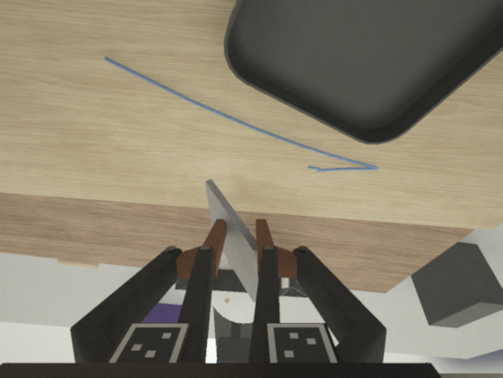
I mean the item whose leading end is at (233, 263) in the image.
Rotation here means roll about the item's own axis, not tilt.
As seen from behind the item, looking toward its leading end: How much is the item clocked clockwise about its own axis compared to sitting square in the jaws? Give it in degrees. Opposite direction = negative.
-29
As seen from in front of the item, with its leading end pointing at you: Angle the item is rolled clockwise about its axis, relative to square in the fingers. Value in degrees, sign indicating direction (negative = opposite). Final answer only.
29
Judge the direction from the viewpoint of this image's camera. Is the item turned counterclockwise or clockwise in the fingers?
counterclockwise
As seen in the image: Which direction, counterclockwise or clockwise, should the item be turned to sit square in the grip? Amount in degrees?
clockwise, 29 degrees
